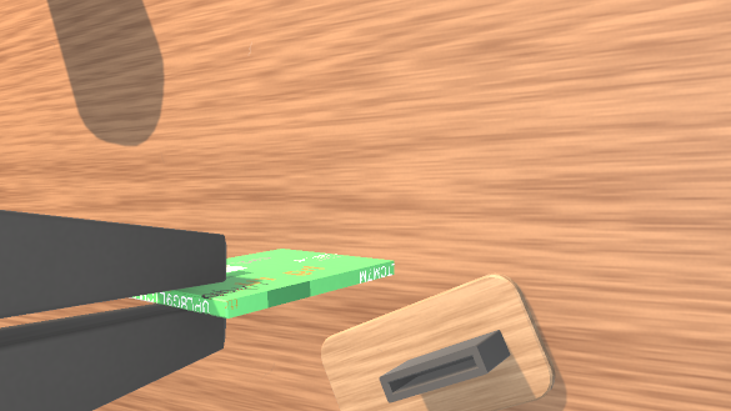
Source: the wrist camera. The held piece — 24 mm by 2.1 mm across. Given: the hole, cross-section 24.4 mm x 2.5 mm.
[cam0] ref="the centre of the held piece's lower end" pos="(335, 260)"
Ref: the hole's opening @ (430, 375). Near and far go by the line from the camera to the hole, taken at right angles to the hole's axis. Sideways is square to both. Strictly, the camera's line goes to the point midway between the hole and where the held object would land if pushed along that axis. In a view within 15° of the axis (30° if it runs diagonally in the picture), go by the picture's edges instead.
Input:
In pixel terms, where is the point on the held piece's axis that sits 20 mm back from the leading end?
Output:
(238, 281)
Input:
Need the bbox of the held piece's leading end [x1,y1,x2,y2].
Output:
[282, 248, 395, 274]
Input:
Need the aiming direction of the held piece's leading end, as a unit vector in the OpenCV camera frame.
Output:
[0.62, -0.06, 0.79]
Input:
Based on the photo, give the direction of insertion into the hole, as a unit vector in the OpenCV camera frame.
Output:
[0.53, -0.08, 0.84]
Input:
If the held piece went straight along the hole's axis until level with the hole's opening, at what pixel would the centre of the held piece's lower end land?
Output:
(462, 223)
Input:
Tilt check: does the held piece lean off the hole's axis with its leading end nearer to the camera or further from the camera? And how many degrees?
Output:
5° nearer
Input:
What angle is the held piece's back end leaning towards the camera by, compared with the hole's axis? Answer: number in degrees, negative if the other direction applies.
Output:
-5
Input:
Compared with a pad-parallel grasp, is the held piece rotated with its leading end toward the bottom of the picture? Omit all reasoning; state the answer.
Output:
no
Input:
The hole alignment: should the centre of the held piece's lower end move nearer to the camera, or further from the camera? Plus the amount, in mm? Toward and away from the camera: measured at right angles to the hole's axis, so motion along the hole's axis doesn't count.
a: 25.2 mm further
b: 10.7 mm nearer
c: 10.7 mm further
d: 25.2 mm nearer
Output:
a
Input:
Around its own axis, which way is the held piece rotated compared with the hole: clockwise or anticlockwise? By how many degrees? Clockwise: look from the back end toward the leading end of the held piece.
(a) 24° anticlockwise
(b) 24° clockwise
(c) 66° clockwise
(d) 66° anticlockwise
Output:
b
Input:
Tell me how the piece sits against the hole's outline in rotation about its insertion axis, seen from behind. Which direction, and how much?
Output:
Clockwise, 24 degrees
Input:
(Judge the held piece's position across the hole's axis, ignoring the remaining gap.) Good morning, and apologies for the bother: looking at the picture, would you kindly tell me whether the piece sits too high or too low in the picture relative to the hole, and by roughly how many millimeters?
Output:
Too high, by 27.2 mm
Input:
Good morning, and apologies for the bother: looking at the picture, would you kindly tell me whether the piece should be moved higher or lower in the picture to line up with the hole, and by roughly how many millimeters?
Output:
Lower, by 27.2 mm
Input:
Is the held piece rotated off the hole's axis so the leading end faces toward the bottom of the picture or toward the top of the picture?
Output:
down
